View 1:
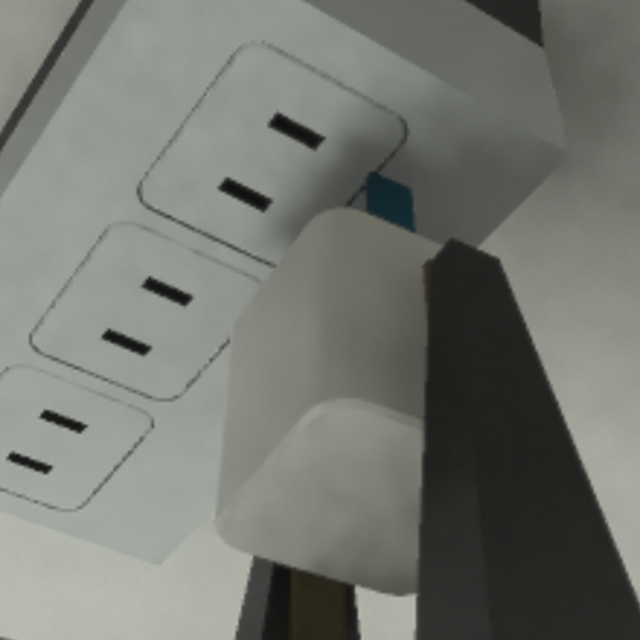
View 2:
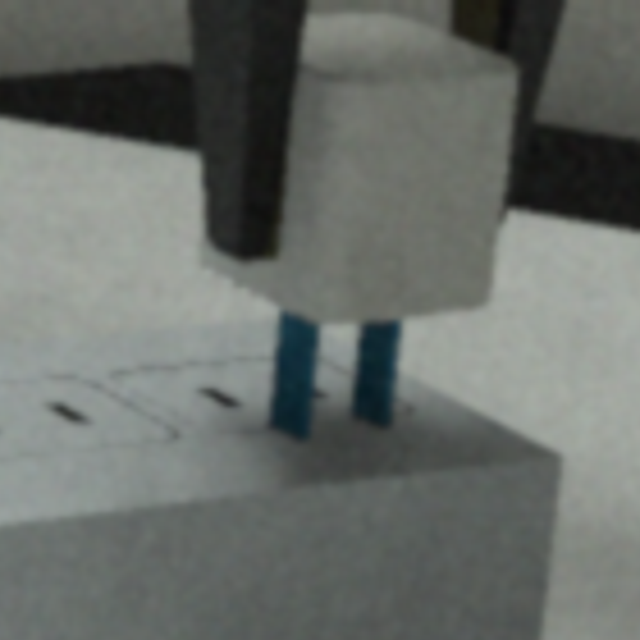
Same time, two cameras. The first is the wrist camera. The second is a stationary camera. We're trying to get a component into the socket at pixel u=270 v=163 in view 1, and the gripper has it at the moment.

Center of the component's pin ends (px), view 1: (364, 213)
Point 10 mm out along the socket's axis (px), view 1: (266, 214)
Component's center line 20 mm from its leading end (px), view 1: (368, 321)
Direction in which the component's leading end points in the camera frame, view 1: [-0.03, -0.63, 0.78]
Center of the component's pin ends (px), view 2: (329, 428)
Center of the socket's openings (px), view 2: (262, 392)
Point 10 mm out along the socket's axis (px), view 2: (269, 314)
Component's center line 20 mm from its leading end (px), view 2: (346, 268)
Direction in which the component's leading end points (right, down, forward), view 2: [-0.13, 0.88, 0.45]
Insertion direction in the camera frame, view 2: [-0.12, 0.89, 0.45]
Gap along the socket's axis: 0.2 mm
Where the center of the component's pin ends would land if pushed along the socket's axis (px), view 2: (329, 430)
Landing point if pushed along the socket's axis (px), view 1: (363, 212)

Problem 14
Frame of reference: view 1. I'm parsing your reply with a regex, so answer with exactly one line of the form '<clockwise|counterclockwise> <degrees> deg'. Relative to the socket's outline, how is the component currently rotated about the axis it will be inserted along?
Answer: counterclockwise 4 deg

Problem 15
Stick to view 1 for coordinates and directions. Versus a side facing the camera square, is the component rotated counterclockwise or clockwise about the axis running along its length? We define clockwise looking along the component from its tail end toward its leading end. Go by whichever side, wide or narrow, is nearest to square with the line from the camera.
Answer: Clockwise

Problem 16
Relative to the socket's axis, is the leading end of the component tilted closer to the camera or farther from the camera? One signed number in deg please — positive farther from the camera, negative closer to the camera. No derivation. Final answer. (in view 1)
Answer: 0

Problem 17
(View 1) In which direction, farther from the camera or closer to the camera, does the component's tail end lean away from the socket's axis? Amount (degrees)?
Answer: 0°

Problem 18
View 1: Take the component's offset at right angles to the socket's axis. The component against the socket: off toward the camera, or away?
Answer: away

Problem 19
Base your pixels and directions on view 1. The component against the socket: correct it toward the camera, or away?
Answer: toward the camera
